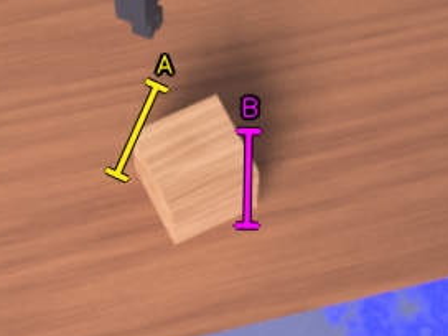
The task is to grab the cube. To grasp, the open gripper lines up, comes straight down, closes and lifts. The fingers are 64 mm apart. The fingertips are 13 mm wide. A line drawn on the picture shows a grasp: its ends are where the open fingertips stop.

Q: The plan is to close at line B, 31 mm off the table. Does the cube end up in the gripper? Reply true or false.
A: false
